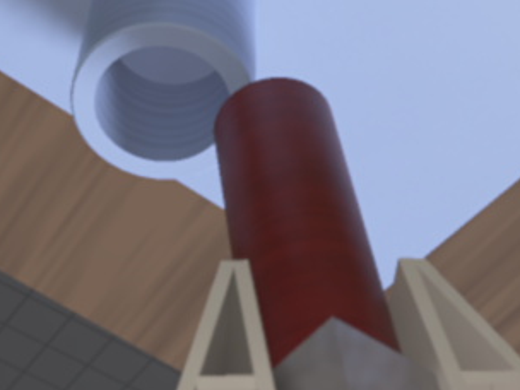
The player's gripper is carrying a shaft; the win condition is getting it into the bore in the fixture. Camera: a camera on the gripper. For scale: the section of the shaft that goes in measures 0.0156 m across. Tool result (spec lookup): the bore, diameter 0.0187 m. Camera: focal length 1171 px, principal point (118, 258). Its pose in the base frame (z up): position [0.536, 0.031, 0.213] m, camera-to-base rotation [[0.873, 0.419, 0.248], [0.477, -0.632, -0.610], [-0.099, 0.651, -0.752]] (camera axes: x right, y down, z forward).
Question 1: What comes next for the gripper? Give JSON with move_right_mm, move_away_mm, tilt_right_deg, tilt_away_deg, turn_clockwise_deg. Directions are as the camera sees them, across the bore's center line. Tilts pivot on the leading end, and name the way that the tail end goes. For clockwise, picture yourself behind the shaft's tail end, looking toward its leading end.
{"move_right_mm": -14.7, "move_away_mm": 1.6, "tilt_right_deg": -7, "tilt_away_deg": 0, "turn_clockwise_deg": 0}
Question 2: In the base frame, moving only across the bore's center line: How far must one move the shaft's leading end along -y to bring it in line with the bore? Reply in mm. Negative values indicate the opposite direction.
+8.5
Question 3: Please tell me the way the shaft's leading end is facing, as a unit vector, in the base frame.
[-0.11, -0.06, -0.99]
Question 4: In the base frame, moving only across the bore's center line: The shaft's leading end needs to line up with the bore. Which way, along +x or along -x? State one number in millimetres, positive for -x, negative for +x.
+12.1
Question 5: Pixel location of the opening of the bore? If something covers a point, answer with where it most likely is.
(161, 106)
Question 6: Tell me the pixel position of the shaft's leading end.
(272, 123)
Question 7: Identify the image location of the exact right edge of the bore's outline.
(230, 109)
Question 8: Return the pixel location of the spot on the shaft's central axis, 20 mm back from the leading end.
(292, 219)
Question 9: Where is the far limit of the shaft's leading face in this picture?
(267, 164)
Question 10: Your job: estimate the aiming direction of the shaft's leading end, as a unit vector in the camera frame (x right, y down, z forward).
[-0.02, -0.65, 0.76]
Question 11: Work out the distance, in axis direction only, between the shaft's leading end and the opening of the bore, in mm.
5.0 mm
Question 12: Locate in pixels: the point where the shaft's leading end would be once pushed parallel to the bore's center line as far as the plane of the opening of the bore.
(272, 101)
